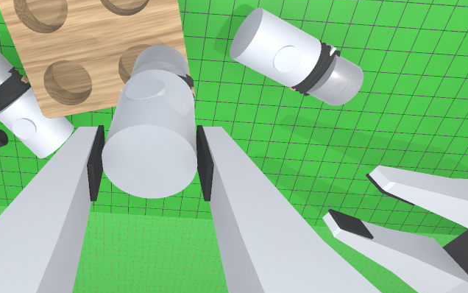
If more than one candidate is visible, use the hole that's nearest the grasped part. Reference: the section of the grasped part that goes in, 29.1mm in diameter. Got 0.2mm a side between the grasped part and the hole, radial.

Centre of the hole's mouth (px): (143, 68)
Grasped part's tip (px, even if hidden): (161, 69)
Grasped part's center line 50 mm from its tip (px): (154, 121)
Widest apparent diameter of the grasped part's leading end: 51 px
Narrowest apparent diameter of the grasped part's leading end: 47 px
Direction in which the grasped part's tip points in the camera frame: [0.08, -0.56, 0.83]
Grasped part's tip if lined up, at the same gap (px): (141, 79)
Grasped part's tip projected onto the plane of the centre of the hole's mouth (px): (160, 59)
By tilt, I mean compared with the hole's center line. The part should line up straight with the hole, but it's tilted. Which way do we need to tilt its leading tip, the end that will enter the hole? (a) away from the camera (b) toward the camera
a
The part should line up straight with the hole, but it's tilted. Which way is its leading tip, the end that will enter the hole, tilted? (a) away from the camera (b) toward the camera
b
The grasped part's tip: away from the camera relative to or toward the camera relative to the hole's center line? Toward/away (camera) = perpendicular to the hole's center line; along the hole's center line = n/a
Toward
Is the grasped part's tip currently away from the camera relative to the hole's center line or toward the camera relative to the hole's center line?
Toward
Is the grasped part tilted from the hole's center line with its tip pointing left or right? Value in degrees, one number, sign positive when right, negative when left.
3
